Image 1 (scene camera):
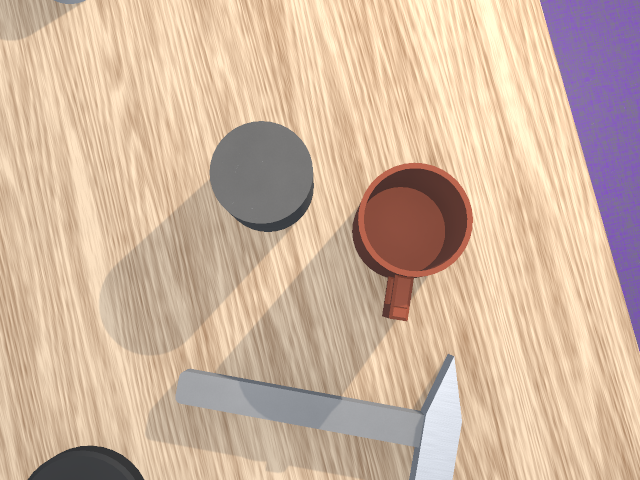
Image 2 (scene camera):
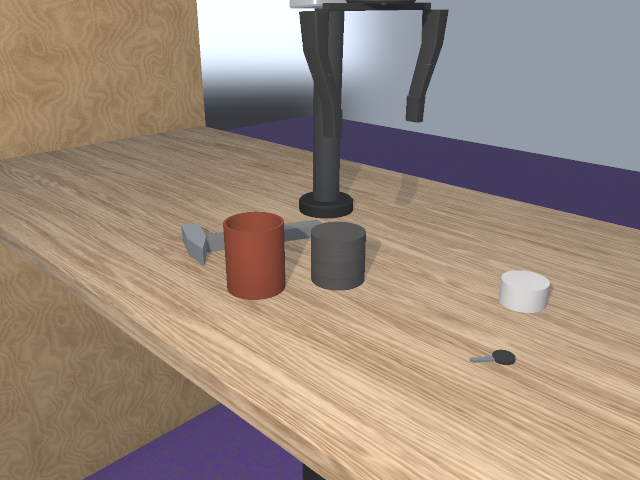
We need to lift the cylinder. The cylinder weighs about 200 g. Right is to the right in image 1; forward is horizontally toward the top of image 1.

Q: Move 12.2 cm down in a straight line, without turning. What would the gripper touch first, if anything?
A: Nothing
